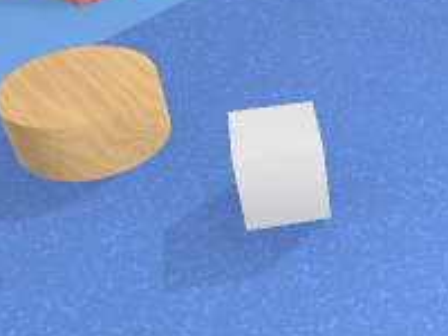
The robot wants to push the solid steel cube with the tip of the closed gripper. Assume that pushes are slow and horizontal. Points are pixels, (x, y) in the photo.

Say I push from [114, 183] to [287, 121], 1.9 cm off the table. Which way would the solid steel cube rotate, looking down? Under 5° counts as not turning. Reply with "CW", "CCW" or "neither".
CW
